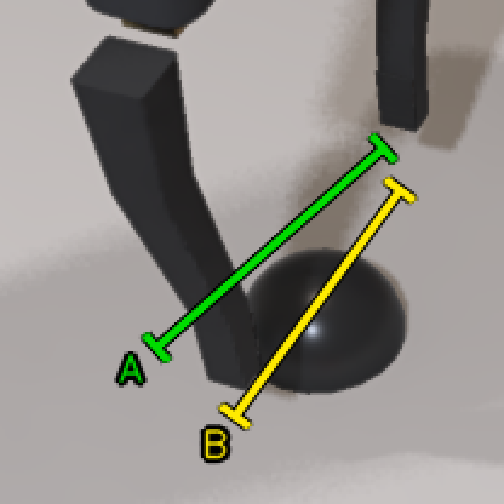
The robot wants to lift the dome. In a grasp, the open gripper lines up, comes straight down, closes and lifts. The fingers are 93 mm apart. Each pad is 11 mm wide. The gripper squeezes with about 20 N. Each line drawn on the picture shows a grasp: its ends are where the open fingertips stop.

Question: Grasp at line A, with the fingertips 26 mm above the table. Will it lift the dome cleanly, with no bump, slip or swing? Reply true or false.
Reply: false
